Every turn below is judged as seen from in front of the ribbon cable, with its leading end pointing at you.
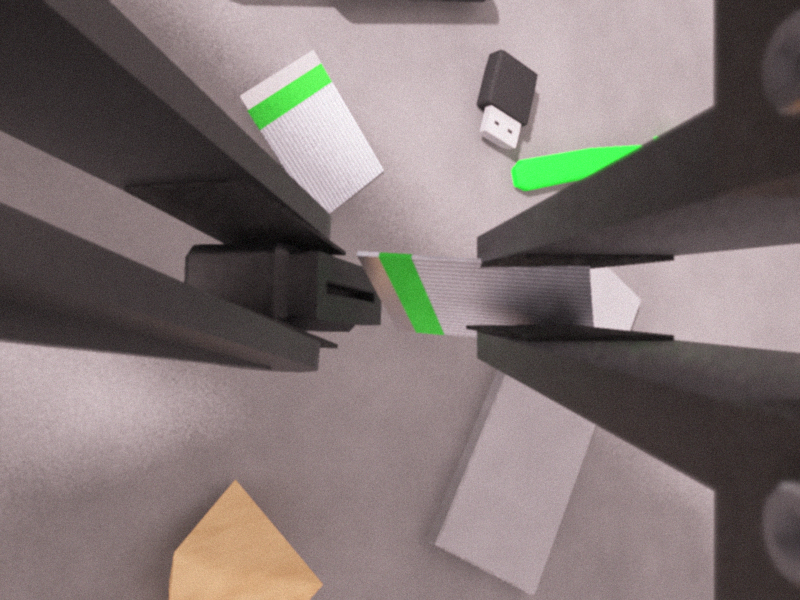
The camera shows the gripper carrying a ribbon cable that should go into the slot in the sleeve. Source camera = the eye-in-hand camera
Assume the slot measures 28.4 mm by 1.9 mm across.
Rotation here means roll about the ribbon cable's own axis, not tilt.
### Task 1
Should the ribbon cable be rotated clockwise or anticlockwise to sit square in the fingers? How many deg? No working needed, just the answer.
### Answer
clockwise, 31.0°
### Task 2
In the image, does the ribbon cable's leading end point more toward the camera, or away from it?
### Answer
away
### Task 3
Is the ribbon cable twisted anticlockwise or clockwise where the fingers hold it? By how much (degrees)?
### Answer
anticlockwise, 31.0°
